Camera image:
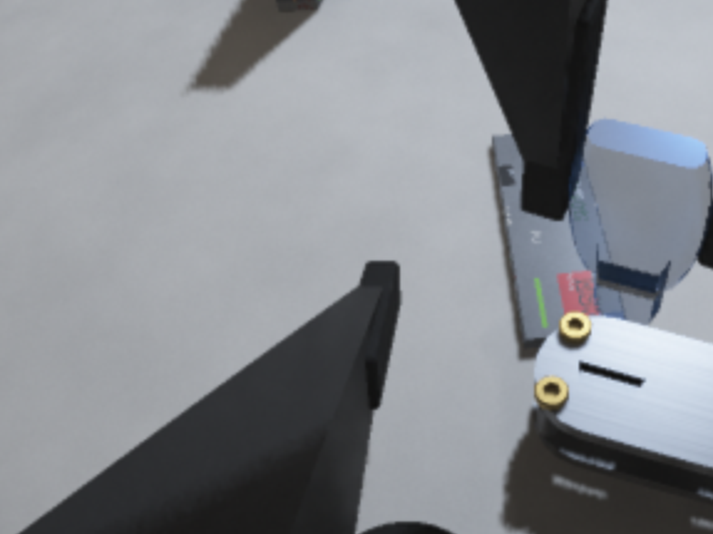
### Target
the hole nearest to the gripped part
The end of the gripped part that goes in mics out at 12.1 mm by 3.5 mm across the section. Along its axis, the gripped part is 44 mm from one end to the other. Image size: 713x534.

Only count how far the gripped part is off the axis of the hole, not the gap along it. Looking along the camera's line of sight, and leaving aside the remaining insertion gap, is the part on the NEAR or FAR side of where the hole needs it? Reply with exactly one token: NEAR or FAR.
FAR

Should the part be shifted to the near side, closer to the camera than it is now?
Yes

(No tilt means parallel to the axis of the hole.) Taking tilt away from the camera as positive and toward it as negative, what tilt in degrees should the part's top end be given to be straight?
+6°

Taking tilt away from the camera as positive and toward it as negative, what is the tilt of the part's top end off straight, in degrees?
-6°
